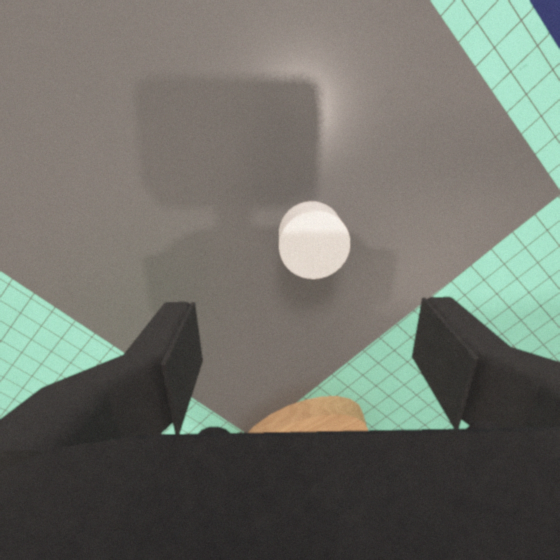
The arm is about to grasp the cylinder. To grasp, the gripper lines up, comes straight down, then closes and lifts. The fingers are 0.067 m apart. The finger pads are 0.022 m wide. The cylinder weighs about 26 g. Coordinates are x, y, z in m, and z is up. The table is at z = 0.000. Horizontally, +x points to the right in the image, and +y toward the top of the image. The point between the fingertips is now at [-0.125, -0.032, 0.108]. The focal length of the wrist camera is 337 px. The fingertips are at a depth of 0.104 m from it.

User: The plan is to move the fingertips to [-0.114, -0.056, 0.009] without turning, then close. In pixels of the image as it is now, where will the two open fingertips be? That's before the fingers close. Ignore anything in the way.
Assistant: [256, 276] and [366, 274]

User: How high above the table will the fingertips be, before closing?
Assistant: 0.009 m

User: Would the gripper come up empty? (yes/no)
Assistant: yes
